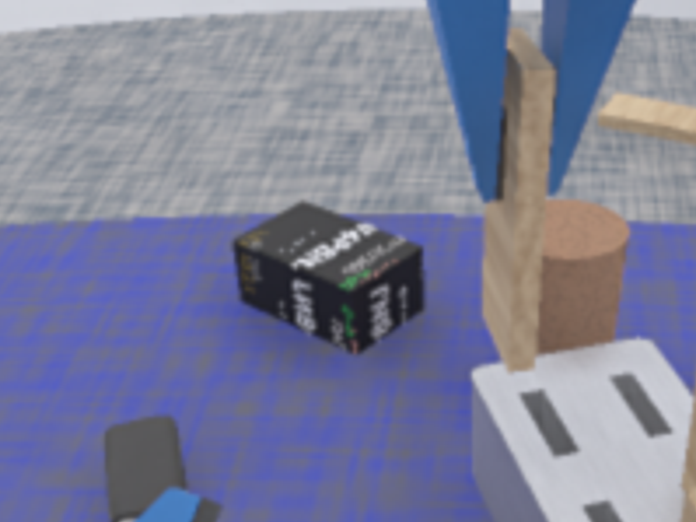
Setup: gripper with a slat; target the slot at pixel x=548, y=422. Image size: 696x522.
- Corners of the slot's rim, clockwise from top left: (517, 393), (543, 388), (580, 452), (554, 457)
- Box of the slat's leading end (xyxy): [481, 310, 534, 373]
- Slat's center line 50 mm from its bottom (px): (519, 104)
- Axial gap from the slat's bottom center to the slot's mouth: 22.4 mm
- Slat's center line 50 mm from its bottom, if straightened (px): (512, 106)
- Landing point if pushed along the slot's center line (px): (506, 429)
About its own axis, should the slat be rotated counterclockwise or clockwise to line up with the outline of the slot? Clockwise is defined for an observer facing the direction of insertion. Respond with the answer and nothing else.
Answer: Counterclockwise
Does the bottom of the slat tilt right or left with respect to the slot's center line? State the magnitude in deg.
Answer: Left, 1.4 degrees
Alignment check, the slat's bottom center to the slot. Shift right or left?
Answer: Right
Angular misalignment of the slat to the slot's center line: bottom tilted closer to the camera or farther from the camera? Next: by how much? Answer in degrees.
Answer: Closer, 1.3 degrees
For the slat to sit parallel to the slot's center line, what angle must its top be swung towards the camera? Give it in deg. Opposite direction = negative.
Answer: 1.3
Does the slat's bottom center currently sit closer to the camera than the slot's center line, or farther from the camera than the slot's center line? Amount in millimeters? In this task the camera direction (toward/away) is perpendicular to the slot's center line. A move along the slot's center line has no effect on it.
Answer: Closer, 2.8 mm
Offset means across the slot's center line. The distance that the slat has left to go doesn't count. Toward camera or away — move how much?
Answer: 2.8 mm away from the camera.
